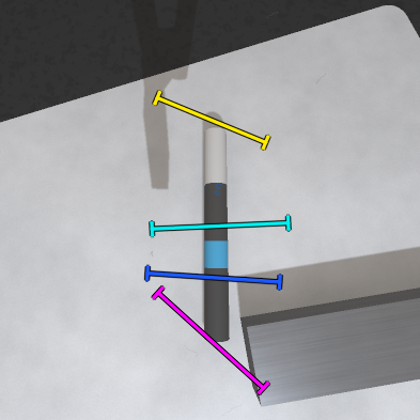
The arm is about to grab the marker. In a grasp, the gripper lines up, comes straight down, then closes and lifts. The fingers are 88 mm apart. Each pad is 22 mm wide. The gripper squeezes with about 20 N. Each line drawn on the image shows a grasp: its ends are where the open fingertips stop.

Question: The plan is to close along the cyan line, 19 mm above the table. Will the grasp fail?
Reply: Yes.
